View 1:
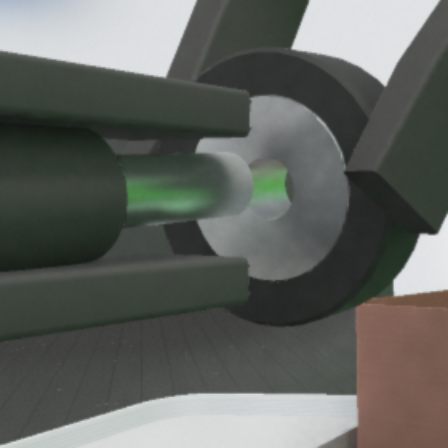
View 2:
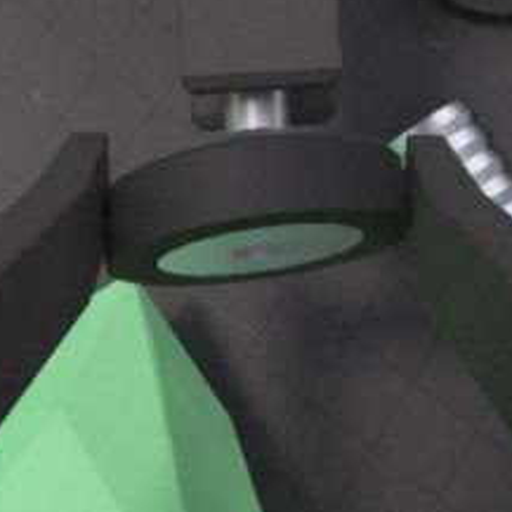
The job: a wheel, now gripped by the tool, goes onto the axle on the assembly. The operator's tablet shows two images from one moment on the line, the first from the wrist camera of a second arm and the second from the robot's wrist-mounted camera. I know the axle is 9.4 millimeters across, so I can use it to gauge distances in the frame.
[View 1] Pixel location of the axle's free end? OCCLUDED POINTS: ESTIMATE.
(228, 184)
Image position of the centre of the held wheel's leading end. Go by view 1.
(266, 188)
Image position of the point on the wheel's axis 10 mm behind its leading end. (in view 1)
(309, 185)
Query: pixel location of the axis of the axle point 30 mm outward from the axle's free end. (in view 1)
(363, 175)
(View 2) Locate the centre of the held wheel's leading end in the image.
(251, 180)
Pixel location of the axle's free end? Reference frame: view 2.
(258, 137)
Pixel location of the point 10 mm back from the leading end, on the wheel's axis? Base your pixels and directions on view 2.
(261, 250)
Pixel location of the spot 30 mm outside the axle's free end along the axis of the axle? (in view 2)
(269, 355)
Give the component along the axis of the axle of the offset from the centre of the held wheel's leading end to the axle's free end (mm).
5.9 mm
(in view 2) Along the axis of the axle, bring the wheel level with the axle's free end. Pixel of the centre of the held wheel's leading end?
(249, 139)
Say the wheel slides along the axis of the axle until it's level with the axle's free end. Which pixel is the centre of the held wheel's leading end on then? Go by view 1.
(235, 191)
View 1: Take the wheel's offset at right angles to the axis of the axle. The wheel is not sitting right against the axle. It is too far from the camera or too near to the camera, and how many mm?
Too near to the camera, by 1.2 mm.
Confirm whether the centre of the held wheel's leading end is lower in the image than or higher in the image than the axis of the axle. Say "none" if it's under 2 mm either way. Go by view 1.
none
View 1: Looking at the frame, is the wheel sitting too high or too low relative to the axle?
Too low
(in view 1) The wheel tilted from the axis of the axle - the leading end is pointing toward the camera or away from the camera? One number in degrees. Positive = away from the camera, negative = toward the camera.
-5
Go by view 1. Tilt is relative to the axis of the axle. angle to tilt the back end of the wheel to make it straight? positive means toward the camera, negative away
+5°
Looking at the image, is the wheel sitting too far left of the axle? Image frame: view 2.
Yes
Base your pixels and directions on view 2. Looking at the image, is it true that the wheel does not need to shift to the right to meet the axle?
No
